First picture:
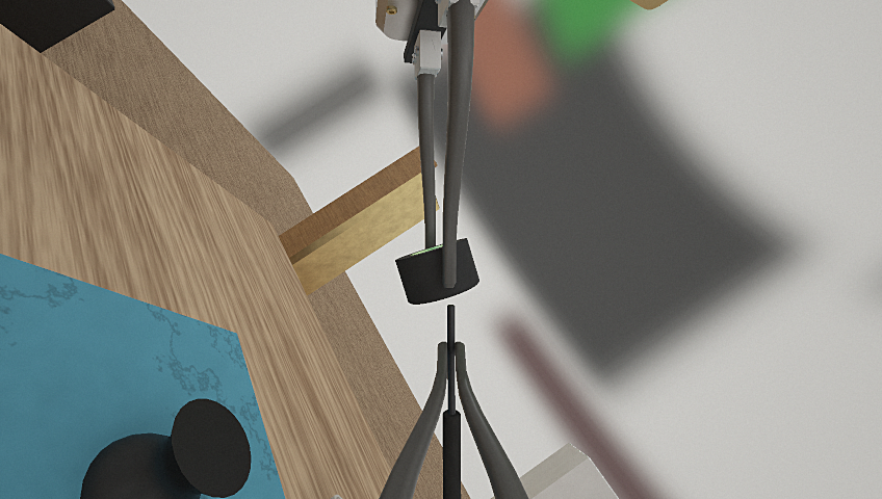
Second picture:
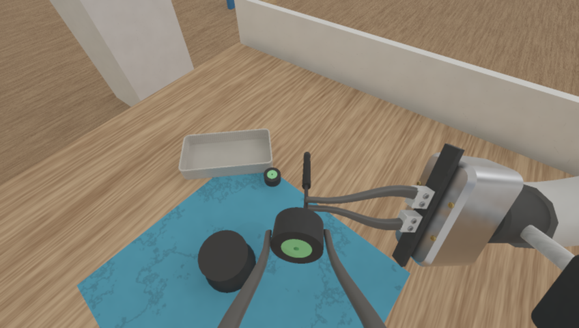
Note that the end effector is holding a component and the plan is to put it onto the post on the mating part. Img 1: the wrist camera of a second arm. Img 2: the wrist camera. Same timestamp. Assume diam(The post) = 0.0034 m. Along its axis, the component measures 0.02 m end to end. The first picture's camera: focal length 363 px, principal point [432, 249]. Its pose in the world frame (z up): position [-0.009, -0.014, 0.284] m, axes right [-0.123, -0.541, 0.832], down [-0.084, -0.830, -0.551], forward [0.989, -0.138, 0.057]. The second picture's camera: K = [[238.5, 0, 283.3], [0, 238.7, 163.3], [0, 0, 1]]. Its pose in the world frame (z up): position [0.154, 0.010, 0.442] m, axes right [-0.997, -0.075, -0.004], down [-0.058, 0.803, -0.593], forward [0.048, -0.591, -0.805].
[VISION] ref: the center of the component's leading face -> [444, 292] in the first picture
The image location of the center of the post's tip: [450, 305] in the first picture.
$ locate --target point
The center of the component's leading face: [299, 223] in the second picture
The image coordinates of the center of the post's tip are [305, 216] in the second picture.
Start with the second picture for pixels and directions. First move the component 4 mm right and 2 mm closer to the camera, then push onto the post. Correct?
No. Tilt the component's tail end 2 degrees right and 16 degrees closer to the camera, pivoting on its leading end. Then make that move, and push it straight on.

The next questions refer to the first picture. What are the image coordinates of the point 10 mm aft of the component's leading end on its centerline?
[437, 270]

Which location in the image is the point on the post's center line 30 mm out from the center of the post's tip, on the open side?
[450, 236]

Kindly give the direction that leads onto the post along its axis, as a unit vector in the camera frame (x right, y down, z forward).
[0.01, 1.00, 0.05]

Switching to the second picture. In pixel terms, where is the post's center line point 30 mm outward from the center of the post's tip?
[305, 245]

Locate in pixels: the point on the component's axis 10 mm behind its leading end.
[297, 235]

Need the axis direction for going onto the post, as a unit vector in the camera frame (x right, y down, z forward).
[0.10, -0.35, 0.93]

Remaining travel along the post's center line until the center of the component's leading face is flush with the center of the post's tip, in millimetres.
5 mm

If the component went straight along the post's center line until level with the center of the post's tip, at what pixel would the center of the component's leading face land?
[299, 218]

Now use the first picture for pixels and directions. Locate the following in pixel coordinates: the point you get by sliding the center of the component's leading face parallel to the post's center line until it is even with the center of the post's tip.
[444, 303]
